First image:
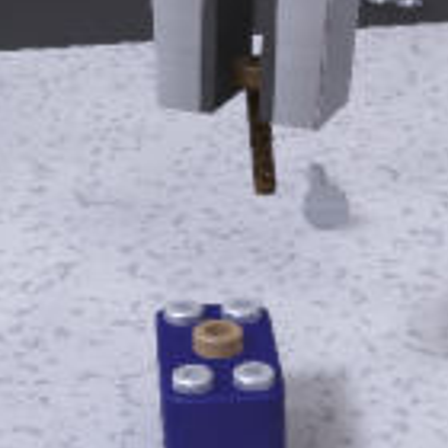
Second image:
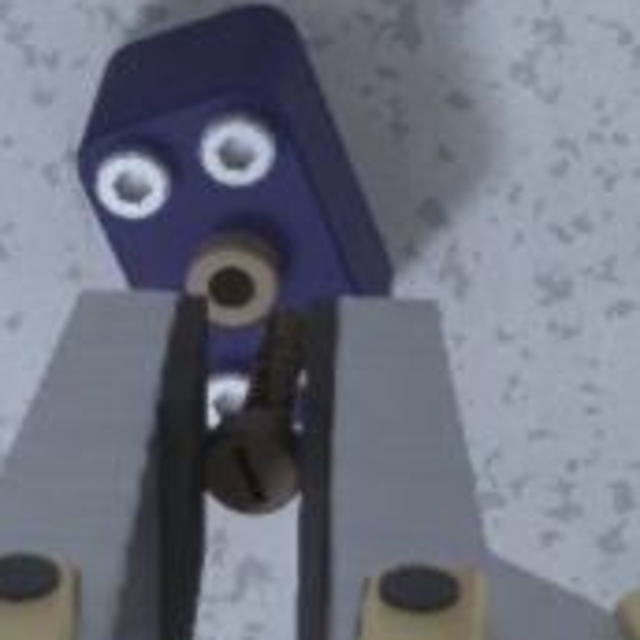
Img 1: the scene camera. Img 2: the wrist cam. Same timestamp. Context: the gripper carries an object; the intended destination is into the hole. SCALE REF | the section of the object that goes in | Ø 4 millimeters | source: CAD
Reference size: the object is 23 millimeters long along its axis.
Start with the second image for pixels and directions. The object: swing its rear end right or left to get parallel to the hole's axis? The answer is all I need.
Right

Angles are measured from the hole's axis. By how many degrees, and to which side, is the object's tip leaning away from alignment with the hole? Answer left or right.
4 degrees, right

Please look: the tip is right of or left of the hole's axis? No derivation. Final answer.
Right

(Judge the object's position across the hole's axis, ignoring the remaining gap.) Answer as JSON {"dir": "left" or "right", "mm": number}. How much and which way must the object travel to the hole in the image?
{"dir": "left", "mm": 5}

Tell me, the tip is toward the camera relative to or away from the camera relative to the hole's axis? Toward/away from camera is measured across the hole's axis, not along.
Toward

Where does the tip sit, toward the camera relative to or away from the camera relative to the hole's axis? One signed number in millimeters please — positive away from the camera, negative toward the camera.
-10
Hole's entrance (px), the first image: (217, 329)
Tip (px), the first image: (265, 191)
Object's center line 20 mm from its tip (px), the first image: (255, 76)
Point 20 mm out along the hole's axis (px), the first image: (213, 222)
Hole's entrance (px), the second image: (231, 288)
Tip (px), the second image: (288, 327)
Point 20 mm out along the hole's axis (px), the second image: (212, 400)
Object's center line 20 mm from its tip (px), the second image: (255, 456)
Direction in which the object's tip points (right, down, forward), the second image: [0.10, -0.45, 0.89]
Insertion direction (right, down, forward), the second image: [0.03, -0.46, 0.89]
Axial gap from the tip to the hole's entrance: 23 mm
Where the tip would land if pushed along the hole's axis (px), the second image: (303, 204)
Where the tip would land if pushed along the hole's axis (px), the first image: (268, 312)

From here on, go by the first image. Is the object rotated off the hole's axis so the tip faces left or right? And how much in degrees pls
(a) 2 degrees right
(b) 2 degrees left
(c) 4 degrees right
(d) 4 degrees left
c
